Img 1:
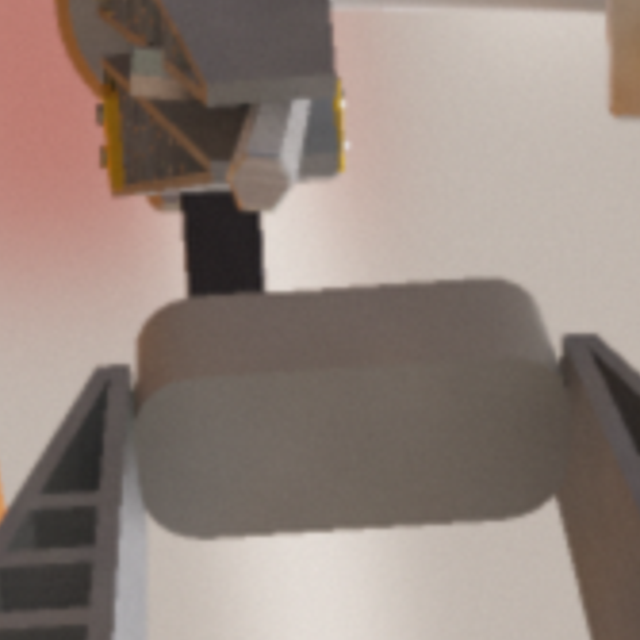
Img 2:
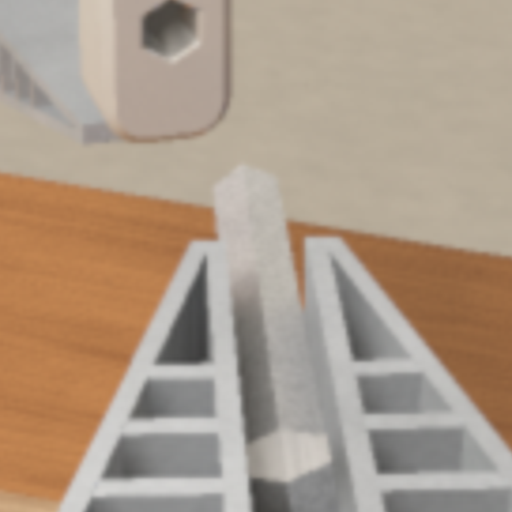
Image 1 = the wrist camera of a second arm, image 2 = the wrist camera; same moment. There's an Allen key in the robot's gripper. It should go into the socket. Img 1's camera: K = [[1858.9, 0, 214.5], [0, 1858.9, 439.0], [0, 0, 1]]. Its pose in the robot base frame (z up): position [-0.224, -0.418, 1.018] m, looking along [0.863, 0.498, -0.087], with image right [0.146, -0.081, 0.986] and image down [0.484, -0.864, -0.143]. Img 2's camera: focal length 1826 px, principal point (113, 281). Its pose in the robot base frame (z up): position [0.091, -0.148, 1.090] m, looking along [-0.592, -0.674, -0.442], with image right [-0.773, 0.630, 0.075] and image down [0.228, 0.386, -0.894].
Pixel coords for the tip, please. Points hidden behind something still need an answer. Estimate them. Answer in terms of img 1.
(260, 182)
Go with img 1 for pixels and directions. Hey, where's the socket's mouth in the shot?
(308, 359)
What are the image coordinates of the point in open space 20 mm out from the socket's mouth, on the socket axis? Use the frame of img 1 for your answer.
(296, 261)
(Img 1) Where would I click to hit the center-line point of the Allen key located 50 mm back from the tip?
(280, 106)
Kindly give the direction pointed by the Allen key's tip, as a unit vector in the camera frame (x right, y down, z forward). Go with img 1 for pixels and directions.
[-0.08, 0.35, -0.93]
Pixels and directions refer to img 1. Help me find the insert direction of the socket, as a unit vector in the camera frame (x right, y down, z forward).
[0.02, 0.56, -0.83]
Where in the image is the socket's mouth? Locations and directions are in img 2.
(171, 30)
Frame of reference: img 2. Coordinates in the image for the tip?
(247, 197)
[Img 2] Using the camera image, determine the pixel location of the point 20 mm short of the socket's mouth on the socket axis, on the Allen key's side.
(212, 84)
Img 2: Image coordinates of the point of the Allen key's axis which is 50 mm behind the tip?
(276, 400)
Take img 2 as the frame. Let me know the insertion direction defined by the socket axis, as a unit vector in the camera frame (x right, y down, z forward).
[-0.23, -0.46, 0.86]
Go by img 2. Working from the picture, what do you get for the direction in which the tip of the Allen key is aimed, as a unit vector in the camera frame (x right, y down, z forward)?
[0.02, -0.40, 0.92]
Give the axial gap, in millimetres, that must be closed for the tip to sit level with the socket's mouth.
46.1 mm
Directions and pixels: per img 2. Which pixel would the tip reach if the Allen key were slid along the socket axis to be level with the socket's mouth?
(148, 53)
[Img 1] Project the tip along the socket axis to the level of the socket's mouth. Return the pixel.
(280, 389)
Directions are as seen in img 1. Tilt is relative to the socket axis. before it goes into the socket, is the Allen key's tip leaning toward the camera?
yes
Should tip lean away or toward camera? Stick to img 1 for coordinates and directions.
away
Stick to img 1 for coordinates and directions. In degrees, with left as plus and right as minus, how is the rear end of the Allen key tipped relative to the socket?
-4.3°
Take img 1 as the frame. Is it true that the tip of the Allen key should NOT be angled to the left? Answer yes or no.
yes
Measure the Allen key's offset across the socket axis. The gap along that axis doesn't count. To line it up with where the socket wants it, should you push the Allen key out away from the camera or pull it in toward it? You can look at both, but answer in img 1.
Pull in
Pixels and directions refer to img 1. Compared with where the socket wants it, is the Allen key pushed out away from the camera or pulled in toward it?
Pushed out
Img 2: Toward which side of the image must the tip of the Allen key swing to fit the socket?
Left
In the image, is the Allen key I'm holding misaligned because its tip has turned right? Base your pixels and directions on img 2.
Yes
